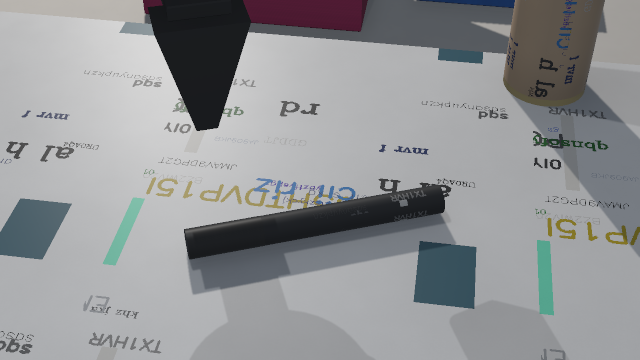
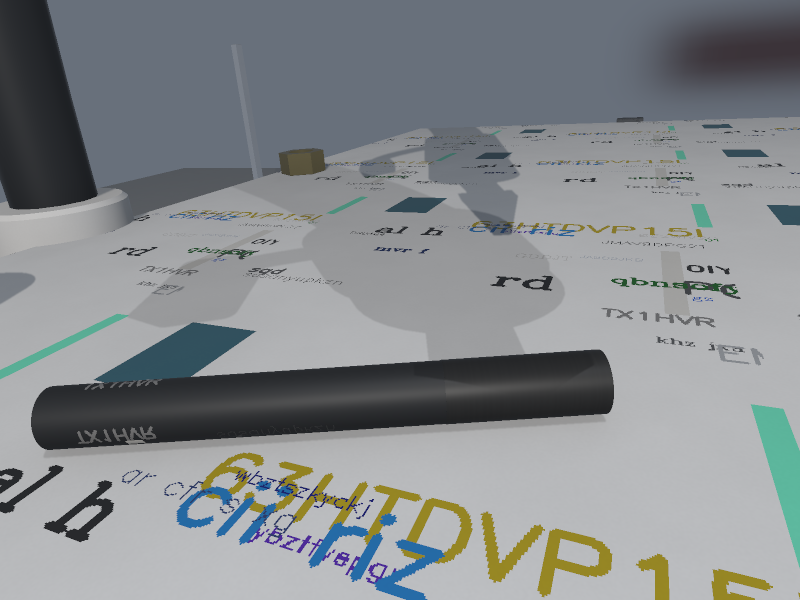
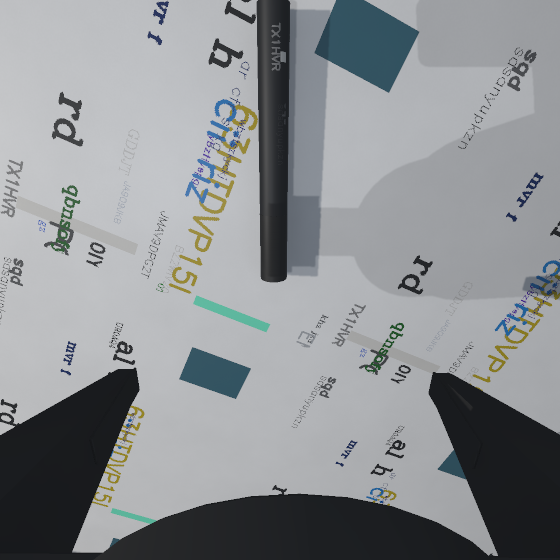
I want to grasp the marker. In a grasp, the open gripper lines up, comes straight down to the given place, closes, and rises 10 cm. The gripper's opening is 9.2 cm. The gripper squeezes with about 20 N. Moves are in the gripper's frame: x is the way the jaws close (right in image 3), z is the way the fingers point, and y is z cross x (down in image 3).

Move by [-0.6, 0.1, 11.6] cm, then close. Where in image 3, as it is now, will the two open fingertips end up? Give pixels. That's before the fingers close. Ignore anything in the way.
[199, 262] and [346, 264]

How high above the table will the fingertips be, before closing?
0.5 cm

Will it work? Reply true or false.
true

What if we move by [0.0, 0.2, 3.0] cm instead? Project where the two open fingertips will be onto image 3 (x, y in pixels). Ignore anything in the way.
[167, 334] and [399, 338]

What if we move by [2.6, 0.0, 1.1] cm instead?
[225, 359] and [491, 362]

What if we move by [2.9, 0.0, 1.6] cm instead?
[236, 351] and [492, 354]

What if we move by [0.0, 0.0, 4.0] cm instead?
[173, 318] and [392, 321]
